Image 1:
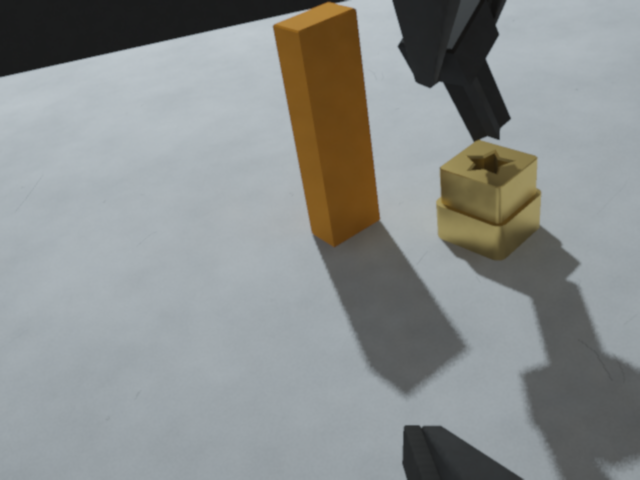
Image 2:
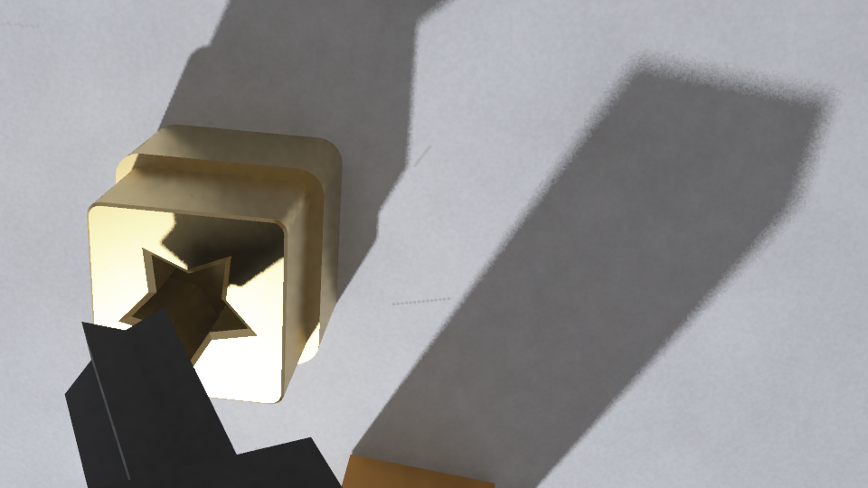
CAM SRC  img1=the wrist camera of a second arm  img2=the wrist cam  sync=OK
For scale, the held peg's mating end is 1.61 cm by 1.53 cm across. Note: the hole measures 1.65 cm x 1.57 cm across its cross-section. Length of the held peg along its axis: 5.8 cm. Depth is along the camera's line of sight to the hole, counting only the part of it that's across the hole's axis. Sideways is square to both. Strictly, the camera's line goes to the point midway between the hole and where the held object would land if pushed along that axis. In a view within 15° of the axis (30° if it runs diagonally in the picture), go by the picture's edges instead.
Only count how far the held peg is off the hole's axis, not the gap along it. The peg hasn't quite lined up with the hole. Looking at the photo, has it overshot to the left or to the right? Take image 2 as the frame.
It has overshot to the left.
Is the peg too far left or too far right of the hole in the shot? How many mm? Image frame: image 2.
Left, 2.2 mm
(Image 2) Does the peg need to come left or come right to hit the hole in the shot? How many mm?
Right, 2.2 mm
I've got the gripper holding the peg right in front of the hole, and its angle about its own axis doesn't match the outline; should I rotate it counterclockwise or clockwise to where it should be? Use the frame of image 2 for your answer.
Rotate it 4° clockwise.
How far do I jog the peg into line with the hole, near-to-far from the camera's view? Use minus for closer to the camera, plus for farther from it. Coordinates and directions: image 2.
-3.4 mm
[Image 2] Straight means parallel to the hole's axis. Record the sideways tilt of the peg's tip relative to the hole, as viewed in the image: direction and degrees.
Left, 24°
